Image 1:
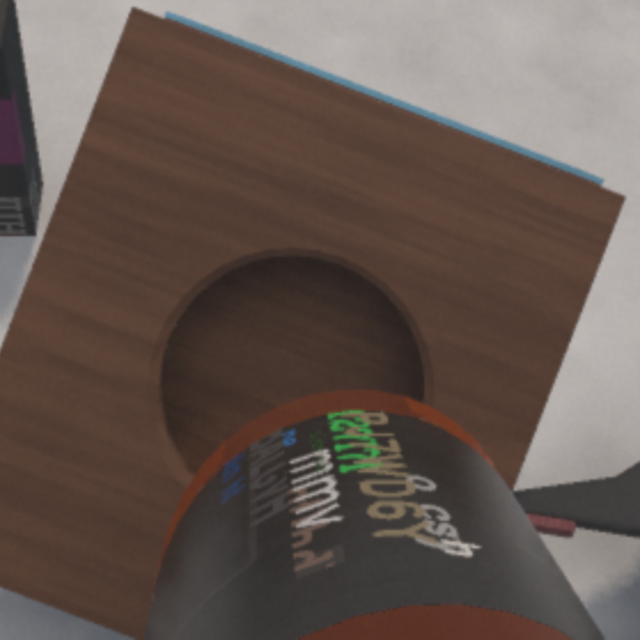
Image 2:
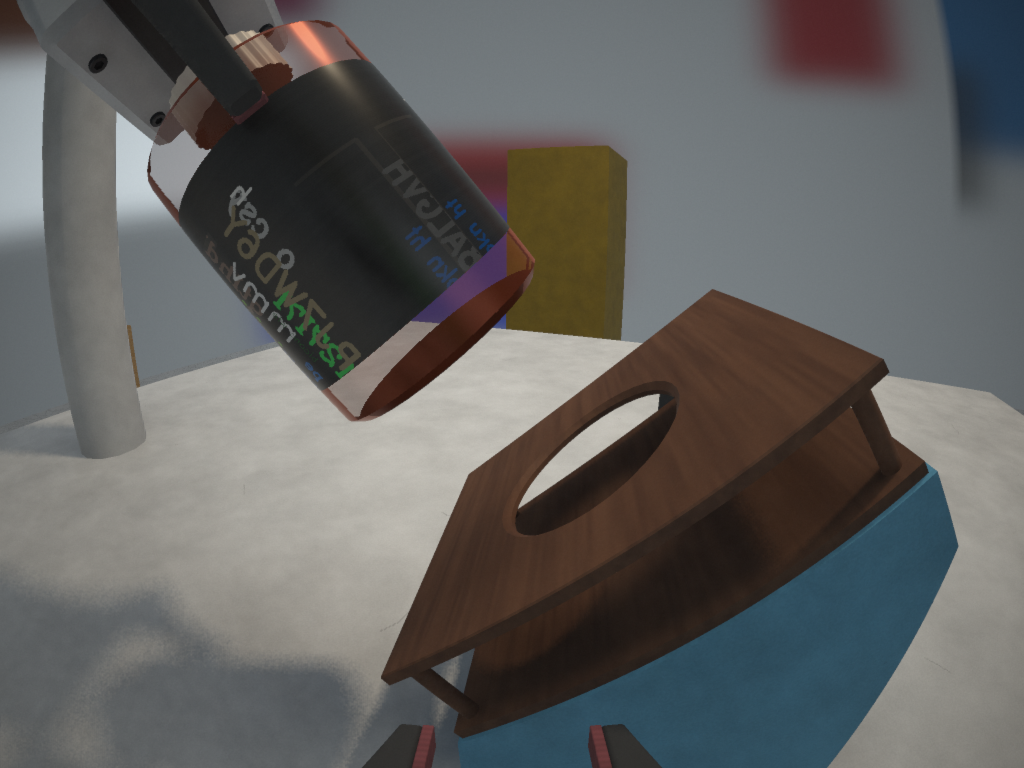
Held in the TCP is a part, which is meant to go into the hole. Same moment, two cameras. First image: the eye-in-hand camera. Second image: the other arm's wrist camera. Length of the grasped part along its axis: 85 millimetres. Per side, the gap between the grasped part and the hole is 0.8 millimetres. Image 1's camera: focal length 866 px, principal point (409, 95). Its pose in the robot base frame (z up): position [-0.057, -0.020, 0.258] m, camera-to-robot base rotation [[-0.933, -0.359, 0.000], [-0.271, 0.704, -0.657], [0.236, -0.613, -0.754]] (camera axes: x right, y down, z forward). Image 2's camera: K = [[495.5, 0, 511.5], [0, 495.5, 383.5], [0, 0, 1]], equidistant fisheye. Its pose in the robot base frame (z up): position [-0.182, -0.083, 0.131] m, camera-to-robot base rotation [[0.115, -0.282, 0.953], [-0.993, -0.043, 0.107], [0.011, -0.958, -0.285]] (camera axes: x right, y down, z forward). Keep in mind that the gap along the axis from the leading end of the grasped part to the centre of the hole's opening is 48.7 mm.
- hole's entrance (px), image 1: (290, 391)
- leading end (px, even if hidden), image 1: (343, 561)
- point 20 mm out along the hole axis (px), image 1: (276, 427)
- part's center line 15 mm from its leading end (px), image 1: (354, 619)
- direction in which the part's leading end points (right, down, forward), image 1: [-0.18, -0.01, 0.98]
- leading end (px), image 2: (442, 341)
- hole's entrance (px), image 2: (586, 453)
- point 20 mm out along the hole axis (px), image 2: (541, 400)
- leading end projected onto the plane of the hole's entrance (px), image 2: (574, 492)
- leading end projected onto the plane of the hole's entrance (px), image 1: (360, 439)
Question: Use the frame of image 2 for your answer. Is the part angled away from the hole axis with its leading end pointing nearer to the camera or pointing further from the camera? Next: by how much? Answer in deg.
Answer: further, 10°
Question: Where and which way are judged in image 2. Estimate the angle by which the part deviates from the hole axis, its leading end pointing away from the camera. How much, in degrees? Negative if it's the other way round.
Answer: 10
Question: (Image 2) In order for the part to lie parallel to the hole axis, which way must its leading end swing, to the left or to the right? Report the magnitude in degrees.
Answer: 0°
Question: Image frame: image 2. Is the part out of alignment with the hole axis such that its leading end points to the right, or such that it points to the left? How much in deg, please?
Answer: 0°
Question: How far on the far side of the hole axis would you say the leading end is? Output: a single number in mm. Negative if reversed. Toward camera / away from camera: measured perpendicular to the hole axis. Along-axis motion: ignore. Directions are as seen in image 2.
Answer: -16
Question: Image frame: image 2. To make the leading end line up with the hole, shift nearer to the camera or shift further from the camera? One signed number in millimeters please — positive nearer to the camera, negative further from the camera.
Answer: -16
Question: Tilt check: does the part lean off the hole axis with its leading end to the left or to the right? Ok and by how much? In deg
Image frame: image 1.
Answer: left, 10°
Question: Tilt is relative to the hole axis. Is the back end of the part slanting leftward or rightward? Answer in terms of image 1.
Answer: It slants rightward.
